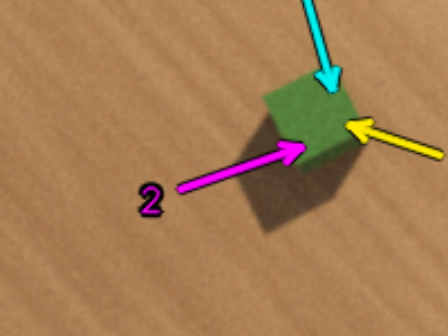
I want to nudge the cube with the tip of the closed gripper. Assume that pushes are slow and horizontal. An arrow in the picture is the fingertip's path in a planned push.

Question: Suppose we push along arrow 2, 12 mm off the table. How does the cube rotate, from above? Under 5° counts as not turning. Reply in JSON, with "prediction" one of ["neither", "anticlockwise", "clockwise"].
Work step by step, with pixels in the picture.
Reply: The push goes from [180, 189] to [300, 147].
In the picture, it goes mostly right.
The center of mass is at [316, 118].
The push's line passes below the center of mass.
Pushing right, below the center of mass, turns it counterclockwise.
Answer: {"prediction": "anticlockwise"}
